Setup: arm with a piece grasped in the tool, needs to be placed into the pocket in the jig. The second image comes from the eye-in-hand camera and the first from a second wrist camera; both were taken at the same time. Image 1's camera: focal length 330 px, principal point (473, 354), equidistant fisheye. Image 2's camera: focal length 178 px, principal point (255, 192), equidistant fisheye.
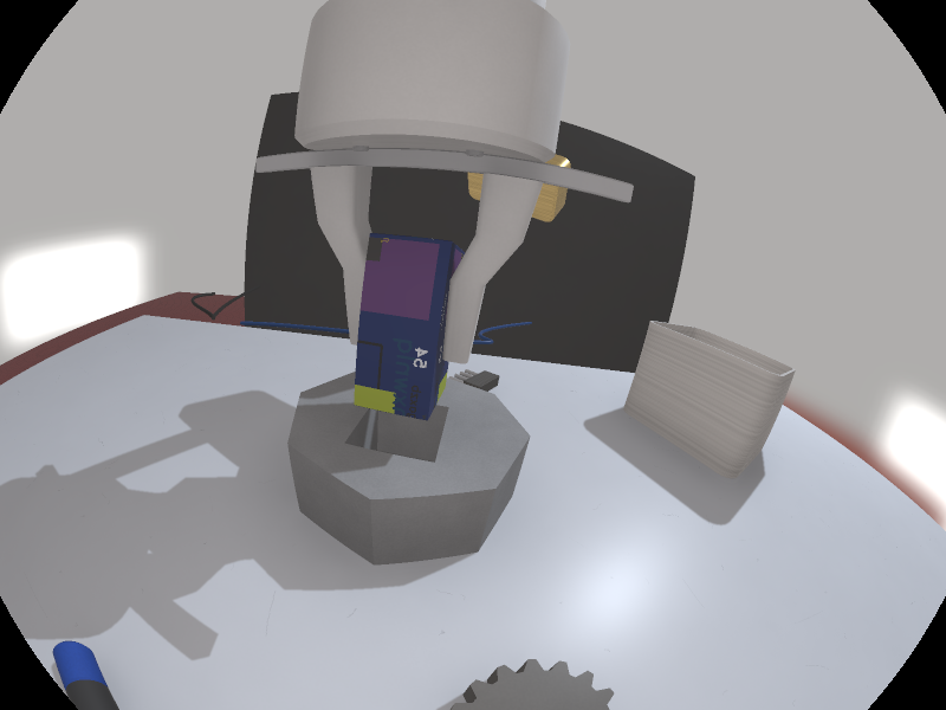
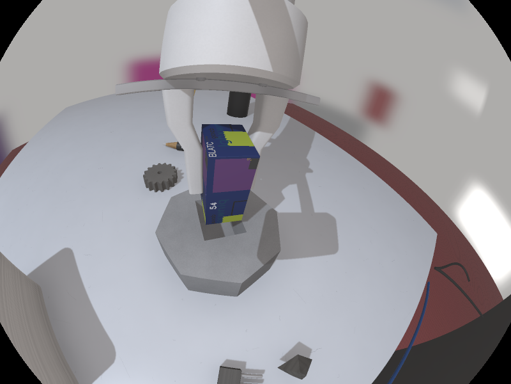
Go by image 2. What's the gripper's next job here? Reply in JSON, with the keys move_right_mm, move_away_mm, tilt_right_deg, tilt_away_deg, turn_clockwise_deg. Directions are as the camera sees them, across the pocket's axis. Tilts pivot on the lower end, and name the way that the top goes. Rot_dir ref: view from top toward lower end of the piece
{"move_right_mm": 0.3, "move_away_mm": -1.0, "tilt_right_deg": -2, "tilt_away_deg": 5, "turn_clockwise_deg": -3}
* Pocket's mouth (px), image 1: (402, 423)
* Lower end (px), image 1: (404, 396)
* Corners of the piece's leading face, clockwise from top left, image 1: (353, 405), (386, 377), (445, 388), (427, 421)
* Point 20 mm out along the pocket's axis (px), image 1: (406, 378)
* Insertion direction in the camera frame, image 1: [-0.16, 0.94, 0.32]
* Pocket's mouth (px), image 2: (219, 215)
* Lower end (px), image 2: (219, 203)
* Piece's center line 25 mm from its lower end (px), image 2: (221, 180)
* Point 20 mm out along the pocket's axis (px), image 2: (219, 198)
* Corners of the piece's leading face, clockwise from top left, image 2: (199, 188), (230, 186), (241, 220), (205, 225)
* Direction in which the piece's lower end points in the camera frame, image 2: [-0.22, 0.68, 0.70]
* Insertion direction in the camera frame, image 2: [-0.18, 0.75, 0.64]
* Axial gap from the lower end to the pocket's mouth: 13.2 mm
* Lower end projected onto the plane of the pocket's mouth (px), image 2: (218, 214)
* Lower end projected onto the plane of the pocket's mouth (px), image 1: (401, 424)
